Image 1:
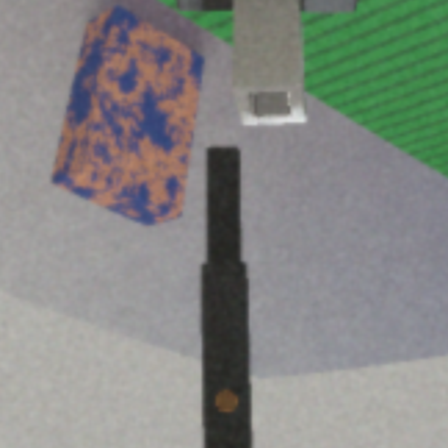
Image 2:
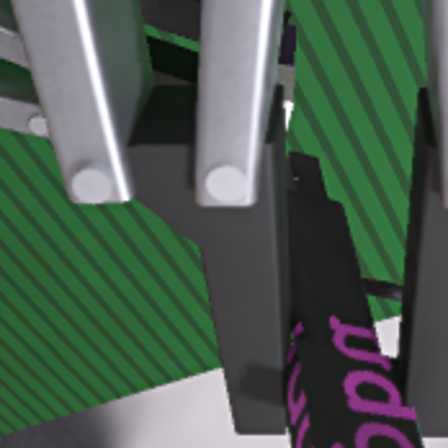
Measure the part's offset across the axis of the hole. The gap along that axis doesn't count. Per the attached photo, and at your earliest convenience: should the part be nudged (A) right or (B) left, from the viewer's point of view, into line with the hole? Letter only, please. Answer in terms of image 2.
B
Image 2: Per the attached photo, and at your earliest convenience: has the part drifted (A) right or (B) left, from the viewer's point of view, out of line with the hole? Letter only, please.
A
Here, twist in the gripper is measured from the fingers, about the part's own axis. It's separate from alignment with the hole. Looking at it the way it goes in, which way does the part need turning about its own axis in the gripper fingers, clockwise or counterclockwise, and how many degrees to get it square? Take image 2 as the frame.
21° counterclockwise
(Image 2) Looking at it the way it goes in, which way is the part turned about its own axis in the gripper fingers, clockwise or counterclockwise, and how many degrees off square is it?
21° clockwise
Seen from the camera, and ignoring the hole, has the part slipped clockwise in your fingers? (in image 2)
Yes
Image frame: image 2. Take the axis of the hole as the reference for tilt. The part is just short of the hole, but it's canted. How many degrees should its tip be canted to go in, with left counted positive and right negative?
-6°
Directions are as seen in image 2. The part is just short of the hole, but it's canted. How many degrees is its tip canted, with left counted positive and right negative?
+6°
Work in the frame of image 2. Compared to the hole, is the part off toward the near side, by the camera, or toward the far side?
Toward the far side, 8.7 mm.
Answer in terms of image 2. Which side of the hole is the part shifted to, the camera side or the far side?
The far side, 8.7 mm.
